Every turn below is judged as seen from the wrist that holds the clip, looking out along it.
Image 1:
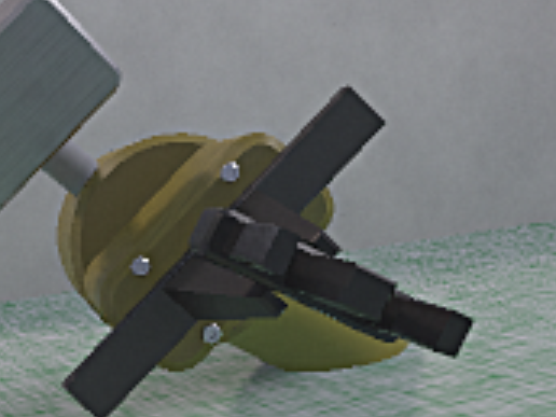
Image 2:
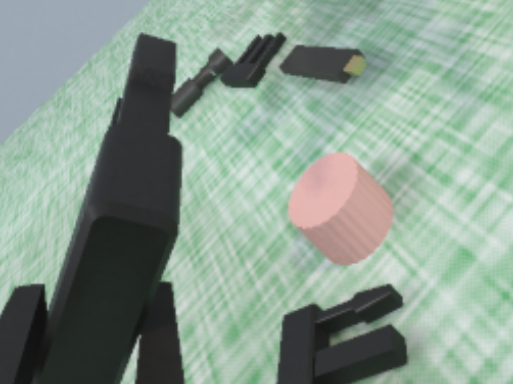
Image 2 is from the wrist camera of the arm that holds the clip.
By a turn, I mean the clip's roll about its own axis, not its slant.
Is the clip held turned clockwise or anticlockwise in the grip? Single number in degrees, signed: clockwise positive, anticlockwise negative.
+17.8
